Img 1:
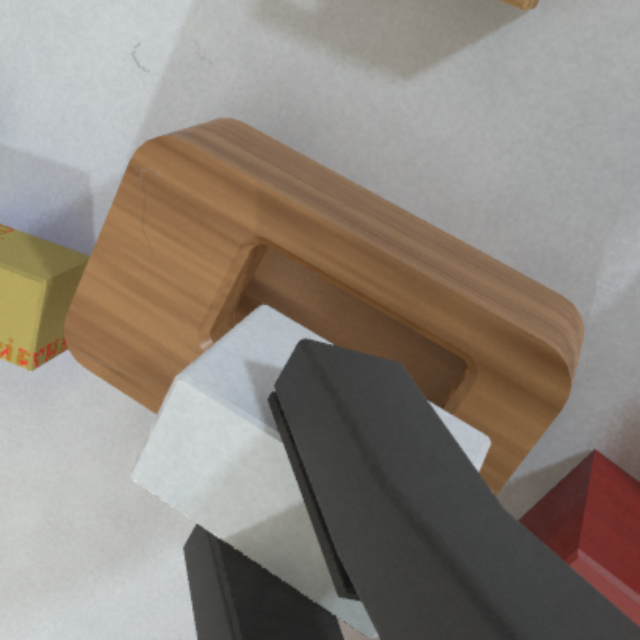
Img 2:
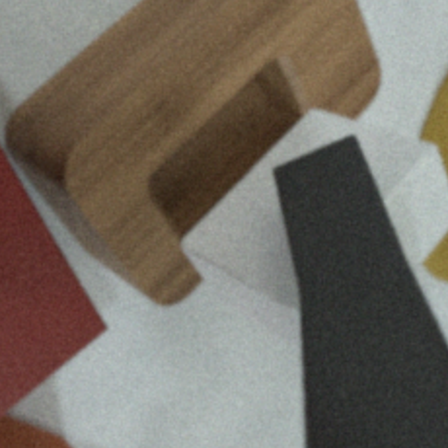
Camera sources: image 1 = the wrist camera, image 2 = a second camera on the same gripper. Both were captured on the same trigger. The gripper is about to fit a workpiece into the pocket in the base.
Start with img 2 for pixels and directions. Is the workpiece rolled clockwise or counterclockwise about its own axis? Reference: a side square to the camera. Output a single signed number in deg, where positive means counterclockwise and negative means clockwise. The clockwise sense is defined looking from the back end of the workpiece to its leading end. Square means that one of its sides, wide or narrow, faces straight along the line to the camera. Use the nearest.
-27.1

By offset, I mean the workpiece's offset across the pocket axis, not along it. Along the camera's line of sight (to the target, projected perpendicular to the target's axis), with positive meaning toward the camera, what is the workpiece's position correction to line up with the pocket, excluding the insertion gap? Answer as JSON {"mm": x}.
{"mm": -2.9}

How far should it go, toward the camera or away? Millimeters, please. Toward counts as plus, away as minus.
-2.9 mm

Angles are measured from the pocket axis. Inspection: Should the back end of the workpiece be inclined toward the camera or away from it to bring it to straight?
The back end should be inclined 2.1° away from the camera.

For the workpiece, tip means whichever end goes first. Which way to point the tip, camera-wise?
Toward the camera.
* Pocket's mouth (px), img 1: (328, 353)
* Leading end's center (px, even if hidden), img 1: (344, 415)
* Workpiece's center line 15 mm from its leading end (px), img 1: (304, 469)
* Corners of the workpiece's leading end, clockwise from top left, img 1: (264, 305), (488, 439), (425, 525), (217, 394)
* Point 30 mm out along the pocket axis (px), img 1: (249, 439)
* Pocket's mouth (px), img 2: (237, 152)
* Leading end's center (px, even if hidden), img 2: (266, 204)
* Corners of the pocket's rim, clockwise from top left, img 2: (149, 183), (281, 56), (312, 125), (193, 248)
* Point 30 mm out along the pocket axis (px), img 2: (374, 210)
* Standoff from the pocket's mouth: 13.5 mm
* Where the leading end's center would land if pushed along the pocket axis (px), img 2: (212, 178)
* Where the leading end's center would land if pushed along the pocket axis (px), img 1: (372, 378)
